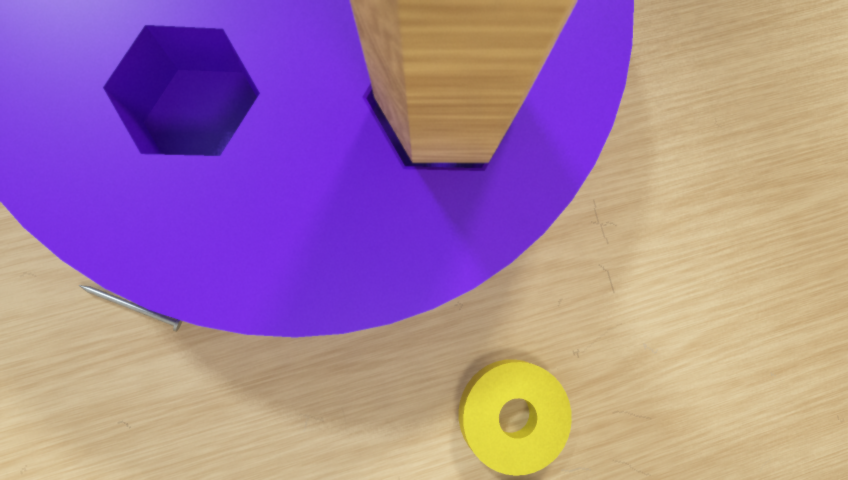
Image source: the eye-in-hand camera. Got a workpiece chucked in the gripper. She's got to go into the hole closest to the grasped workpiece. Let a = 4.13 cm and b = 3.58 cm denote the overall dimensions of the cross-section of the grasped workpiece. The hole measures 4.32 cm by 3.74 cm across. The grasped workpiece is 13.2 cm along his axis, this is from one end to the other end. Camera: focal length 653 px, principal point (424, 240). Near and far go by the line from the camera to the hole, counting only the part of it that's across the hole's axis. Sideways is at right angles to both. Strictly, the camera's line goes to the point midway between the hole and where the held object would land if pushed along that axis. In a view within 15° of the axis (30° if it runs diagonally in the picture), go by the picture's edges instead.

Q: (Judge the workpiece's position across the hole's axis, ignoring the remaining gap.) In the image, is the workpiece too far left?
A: No
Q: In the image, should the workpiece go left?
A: Yes
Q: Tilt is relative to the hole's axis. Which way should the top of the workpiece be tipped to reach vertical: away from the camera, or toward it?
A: away
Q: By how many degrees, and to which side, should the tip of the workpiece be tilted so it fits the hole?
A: 6° to the left
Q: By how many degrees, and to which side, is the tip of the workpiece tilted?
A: 6° to the right
